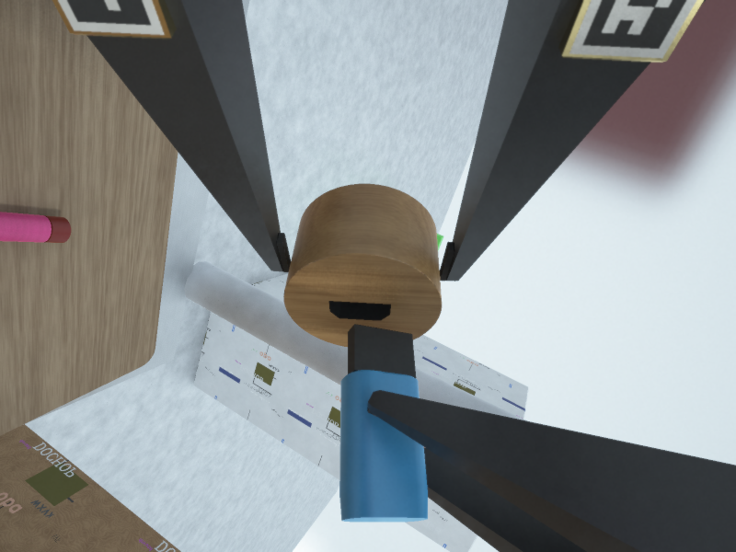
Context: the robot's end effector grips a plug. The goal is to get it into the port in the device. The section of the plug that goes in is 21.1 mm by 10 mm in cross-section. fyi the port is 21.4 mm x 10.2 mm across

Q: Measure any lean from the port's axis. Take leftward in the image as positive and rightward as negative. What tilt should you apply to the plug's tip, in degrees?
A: -4.4°
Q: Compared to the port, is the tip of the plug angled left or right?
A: Left.
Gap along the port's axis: 8.7 mm
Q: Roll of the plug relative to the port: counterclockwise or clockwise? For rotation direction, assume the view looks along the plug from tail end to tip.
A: Clockwise
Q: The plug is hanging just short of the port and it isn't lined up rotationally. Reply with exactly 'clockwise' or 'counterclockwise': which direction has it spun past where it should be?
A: clockwise
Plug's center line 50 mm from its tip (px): [384, 499]
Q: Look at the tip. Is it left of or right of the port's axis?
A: Right
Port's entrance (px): [359, 311]
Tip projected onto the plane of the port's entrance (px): [378, 313]
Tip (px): [377, 334]
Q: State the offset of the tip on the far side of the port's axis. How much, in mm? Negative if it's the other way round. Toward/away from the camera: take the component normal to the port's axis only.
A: 0.8
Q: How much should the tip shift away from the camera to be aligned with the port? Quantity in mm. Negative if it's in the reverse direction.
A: -0.8
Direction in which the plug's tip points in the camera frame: [-0.02, -0.83, 0.55]
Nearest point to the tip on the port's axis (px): [358, 332]
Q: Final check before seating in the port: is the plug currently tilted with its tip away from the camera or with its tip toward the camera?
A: It is tilted with its tip 7.0° toward the camera.
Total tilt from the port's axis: 8.3°
